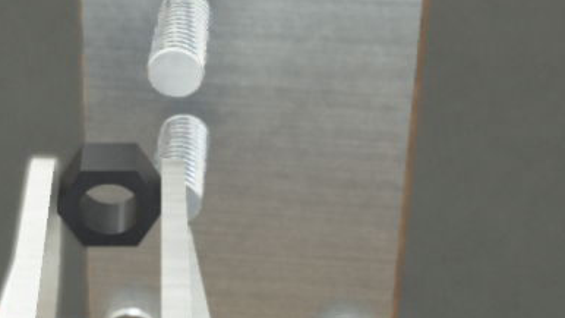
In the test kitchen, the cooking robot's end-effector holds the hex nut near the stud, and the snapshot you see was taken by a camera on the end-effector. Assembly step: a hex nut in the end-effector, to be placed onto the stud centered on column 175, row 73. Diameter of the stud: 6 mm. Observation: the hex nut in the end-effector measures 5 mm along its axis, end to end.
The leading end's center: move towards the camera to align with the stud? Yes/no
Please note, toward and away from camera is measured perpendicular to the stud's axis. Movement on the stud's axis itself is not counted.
yes
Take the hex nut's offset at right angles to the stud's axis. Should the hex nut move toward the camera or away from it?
toward
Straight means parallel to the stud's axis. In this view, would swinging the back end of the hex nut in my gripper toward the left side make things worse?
No
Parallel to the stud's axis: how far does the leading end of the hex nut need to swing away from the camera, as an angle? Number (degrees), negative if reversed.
0
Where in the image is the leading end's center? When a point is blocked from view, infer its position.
(110, 179)
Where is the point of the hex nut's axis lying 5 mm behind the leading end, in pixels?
(109, 209)
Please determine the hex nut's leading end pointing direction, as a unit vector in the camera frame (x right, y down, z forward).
[0.00, -0.48, 0.88]
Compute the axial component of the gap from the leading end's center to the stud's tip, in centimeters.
0.3 cm
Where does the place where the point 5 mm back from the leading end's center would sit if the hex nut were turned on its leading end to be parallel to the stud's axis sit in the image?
(104, 207)
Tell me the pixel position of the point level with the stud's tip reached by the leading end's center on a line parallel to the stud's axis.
(114, 162)
